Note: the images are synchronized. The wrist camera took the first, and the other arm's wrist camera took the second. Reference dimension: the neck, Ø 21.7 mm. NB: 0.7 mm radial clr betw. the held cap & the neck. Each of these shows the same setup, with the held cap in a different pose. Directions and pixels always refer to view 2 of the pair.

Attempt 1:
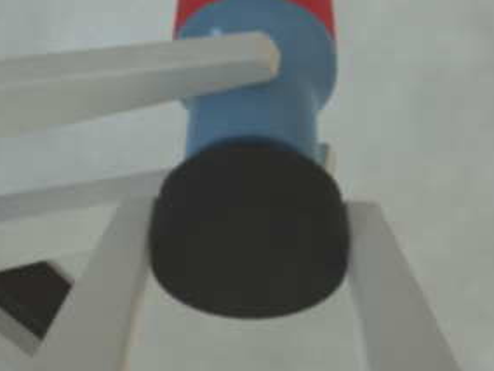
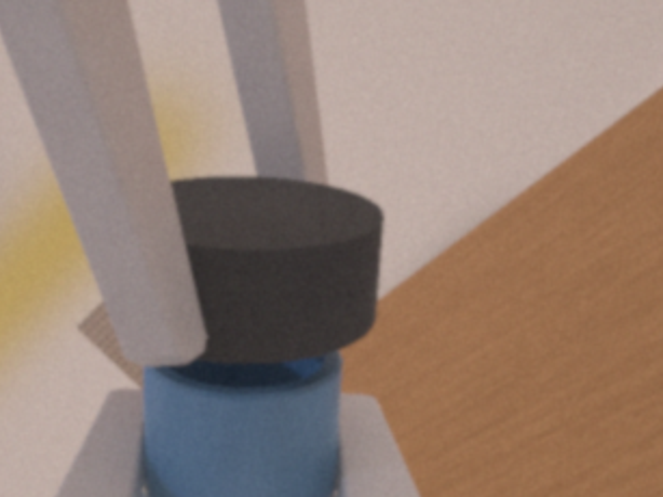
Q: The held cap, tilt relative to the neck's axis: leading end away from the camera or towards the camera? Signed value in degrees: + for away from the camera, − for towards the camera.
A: 0
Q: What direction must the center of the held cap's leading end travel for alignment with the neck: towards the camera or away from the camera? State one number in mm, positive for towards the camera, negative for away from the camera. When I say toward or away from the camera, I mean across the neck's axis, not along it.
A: 0.0
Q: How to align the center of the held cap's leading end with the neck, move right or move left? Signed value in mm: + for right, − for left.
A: 0.0
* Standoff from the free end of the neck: 4.9 mm

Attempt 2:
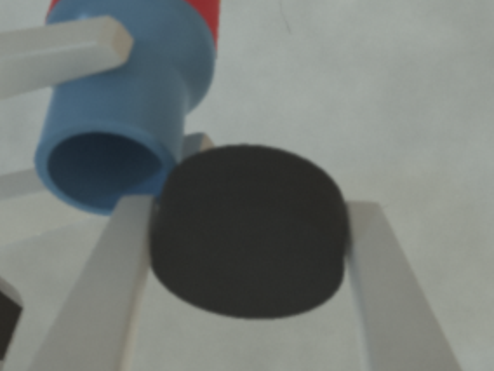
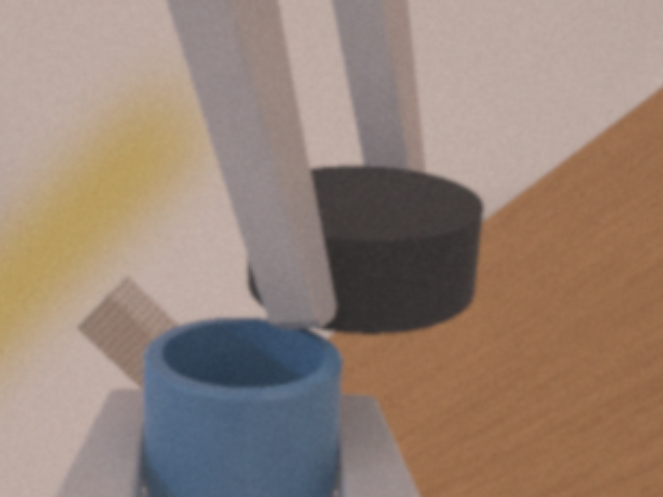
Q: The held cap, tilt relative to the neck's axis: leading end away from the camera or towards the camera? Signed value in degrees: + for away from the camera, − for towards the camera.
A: 4
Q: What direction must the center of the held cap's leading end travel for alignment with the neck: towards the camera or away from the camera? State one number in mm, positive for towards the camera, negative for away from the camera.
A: 18.2
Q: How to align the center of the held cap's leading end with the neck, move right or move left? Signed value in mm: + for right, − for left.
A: -13.0
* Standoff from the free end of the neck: 1.9 mm

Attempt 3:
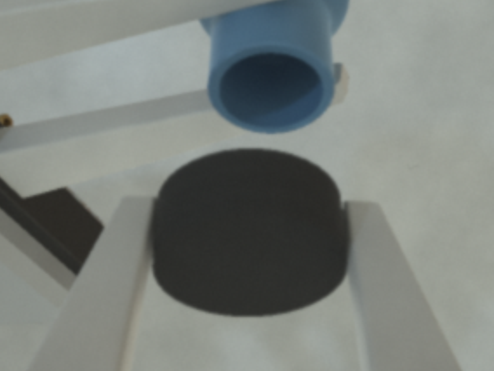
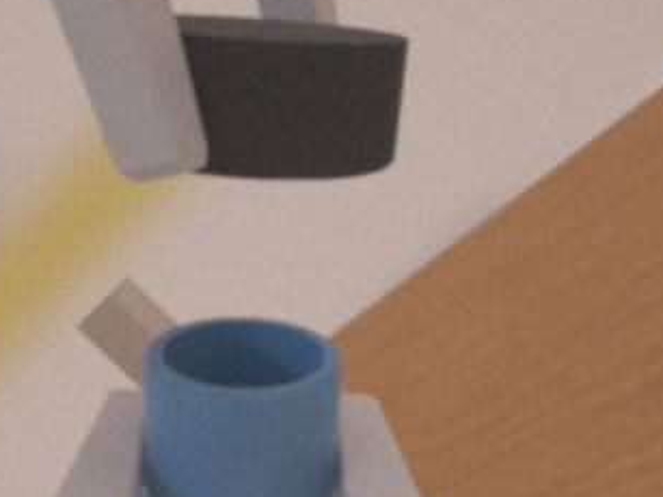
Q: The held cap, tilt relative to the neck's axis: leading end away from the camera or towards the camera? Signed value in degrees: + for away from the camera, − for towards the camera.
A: -1
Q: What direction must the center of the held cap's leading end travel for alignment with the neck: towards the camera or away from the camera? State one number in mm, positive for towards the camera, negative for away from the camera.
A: -3.6
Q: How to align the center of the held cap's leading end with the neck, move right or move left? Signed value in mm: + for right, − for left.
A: -0.1
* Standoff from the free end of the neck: 23.0 mm

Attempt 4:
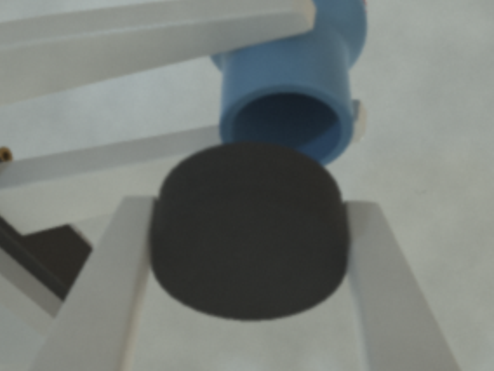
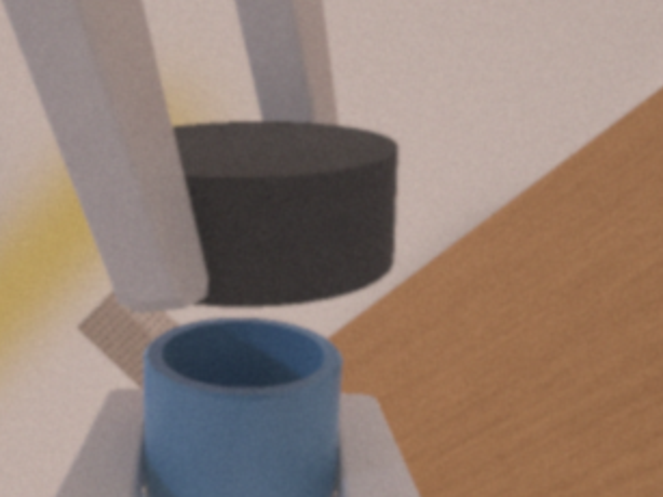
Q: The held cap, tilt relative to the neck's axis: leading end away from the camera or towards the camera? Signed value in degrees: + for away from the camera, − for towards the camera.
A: -1
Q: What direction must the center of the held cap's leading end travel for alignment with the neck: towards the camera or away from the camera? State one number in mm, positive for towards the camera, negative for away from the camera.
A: -6.3
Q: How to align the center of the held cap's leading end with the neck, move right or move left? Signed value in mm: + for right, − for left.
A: -0.4
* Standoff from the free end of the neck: 12.6 mm
